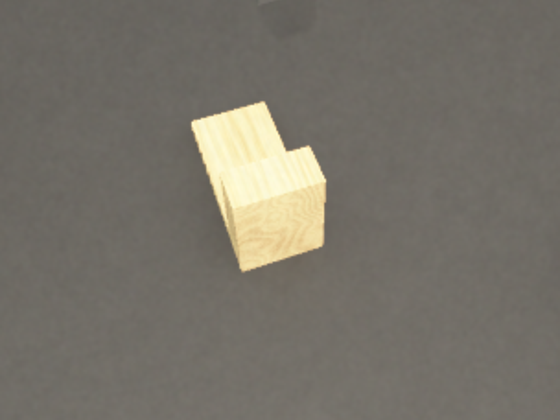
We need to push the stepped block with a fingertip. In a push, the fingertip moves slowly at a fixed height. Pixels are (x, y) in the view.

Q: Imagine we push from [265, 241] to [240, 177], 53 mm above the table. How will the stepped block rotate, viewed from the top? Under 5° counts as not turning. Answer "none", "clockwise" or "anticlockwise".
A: clockwise
